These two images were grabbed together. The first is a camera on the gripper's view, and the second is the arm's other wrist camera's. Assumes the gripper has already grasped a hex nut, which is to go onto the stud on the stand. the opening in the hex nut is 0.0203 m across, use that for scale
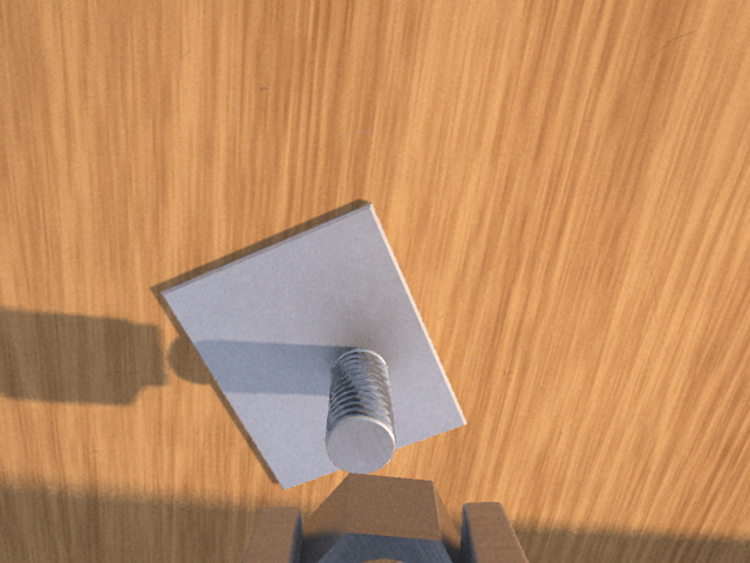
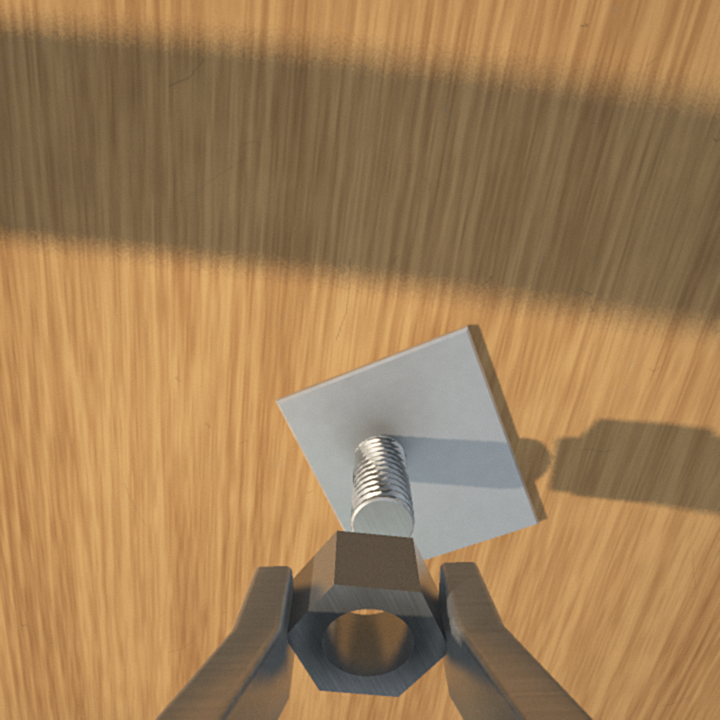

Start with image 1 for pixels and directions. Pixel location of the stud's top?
(360, 447)

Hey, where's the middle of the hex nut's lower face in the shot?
(381, 531)

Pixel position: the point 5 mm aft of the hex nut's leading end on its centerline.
(382, 548)

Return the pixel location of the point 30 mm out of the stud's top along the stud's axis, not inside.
(361, 534)

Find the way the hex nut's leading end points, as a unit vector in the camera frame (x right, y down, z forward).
[-0.01, -0.36, 0.93]

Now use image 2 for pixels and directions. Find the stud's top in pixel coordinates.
(382, 525)

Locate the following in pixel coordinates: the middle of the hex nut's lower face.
(366, 584)

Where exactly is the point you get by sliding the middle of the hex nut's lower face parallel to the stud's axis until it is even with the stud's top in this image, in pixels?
(366, 517)

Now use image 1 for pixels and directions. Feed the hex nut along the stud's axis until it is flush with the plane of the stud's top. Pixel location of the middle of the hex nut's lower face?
(378, 455)

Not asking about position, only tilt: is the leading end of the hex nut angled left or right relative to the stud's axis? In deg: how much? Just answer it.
Right, 1.3°

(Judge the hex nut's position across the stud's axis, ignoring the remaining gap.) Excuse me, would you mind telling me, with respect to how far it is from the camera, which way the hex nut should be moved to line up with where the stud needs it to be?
Nearer the camera

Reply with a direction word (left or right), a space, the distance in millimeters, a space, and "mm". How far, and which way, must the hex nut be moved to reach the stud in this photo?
left 5 mm

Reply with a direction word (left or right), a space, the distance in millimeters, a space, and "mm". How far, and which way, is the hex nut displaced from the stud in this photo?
right 5 mm

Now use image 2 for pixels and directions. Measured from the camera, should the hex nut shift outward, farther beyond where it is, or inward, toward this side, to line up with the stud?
Outward

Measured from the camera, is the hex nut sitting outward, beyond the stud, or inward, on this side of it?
Inward
